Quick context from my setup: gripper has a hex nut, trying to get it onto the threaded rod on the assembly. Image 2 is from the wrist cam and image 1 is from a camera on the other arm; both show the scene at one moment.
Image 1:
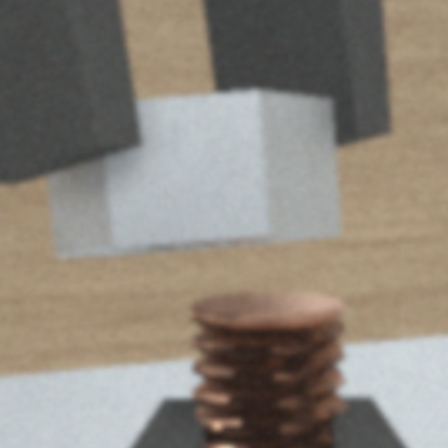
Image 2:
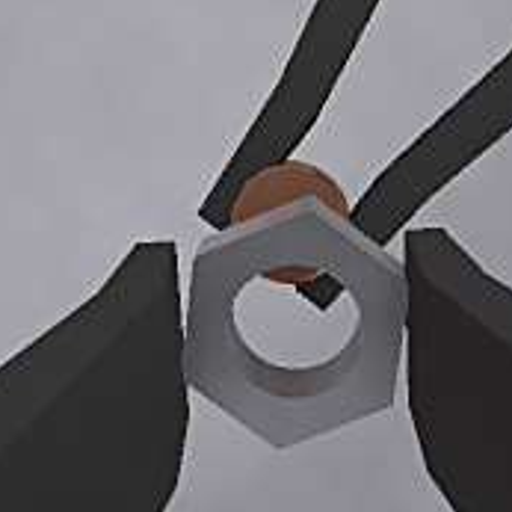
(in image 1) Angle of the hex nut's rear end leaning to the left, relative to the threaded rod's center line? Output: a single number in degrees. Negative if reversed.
4
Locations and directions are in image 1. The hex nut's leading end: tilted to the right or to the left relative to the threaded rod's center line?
right
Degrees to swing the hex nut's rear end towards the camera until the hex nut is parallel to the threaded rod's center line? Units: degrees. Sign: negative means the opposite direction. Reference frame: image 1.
8
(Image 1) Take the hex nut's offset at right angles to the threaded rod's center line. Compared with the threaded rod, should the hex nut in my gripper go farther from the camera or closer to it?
It should go closer to the camera.
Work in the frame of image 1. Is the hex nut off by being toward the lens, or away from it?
Away from the lens, 8.1 mm.
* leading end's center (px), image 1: [198, 246]
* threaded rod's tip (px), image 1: [267, 302]
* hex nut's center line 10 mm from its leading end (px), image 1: [189, 147]
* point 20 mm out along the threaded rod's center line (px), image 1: [265, 92]
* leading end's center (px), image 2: [296, 307]
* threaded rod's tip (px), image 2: [290, 224]
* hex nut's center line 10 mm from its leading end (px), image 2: [294, 325]
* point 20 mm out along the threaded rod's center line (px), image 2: [290, 225]
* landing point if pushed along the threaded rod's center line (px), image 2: [295, 305]
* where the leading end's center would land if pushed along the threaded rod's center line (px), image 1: [199, 291]
